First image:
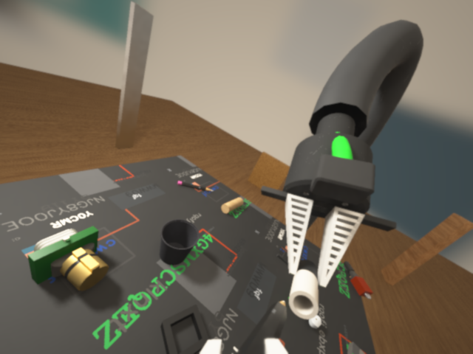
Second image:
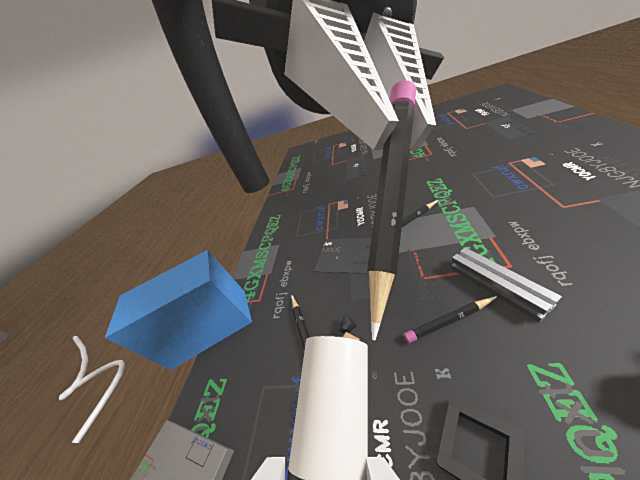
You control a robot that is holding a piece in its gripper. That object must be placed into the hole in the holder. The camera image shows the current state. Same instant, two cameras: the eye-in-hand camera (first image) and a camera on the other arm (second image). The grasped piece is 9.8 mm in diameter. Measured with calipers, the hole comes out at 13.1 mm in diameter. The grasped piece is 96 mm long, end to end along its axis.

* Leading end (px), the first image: (283, 301)
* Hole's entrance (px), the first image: (303, 304)
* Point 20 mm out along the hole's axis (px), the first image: (300, 328)
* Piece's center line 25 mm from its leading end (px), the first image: (278, 312)
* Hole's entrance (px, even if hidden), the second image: (336, 343)
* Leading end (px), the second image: (373, 339)
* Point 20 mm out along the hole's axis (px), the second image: (340, 283)
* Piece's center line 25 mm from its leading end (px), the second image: (382, 263)
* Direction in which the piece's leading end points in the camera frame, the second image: [-0.16, 0.97, -0.19]
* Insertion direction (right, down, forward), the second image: [-0.10, 0.84, -0.54]
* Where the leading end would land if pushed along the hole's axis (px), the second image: (373, 349)
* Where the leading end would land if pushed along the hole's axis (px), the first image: (284, 299)
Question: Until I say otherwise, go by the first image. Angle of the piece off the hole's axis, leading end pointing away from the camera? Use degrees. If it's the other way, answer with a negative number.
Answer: 22
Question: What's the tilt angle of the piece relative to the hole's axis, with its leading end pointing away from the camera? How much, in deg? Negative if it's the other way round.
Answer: 22
